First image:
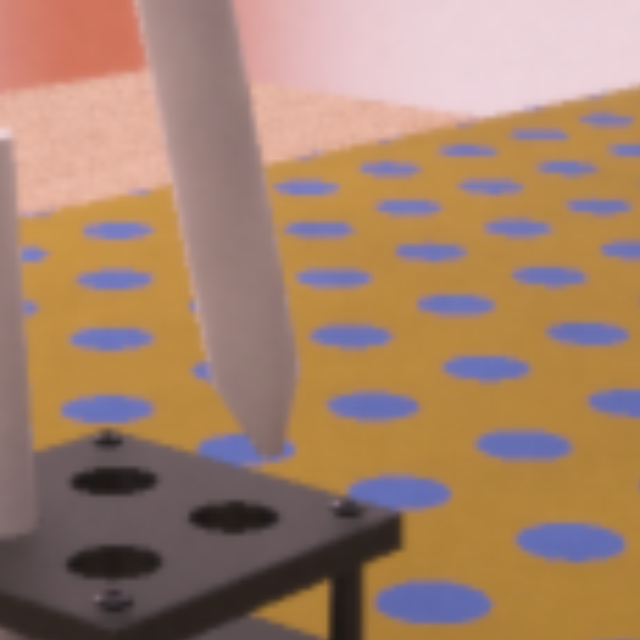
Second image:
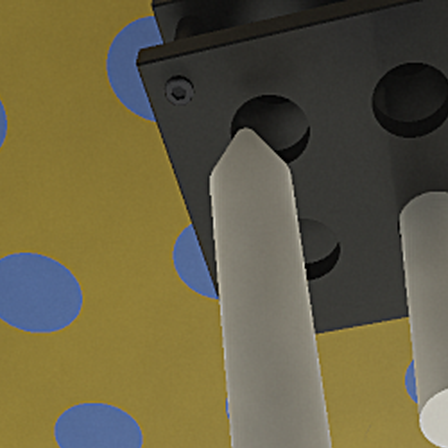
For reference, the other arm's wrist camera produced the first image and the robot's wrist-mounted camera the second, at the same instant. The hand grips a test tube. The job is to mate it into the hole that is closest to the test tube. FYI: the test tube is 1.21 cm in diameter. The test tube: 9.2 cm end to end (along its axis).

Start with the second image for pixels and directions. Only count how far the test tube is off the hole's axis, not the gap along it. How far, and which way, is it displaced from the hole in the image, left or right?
4 mm left
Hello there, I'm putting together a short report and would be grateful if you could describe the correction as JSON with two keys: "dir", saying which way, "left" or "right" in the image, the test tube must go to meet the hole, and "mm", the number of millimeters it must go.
{"dir": "right", "mm": 4}
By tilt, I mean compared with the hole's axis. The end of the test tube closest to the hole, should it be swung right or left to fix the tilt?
It should be swung right.
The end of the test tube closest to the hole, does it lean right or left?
It leans left.
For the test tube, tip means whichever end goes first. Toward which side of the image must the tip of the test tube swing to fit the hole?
Right
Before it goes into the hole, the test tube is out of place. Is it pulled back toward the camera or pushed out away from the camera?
Pulled back
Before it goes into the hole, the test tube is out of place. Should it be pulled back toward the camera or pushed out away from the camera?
Pushed out
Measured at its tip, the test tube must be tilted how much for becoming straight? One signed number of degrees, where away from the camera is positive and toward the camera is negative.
+8.7°
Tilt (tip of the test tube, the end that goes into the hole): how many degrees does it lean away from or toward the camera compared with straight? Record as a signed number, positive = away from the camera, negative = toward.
-8.7°
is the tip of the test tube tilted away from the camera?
no
